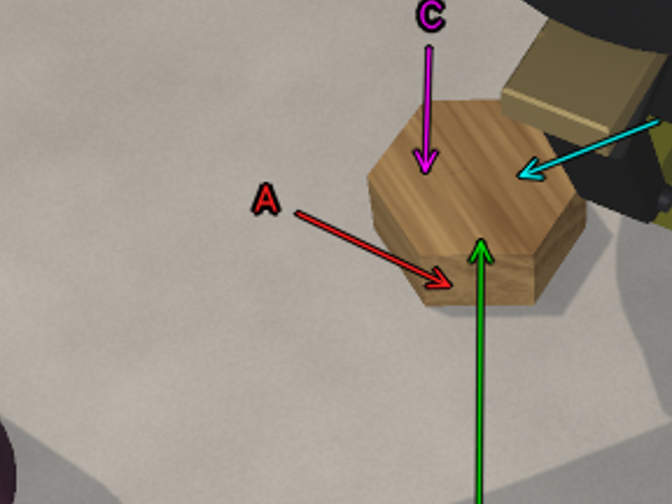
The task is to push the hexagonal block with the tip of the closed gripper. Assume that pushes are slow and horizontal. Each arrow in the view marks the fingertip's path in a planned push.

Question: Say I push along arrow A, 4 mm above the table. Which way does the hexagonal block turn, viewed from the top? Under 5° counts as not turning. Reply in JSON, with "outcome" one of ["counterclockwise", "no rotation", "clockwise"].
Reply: {"outcome": "counterclockwise"}
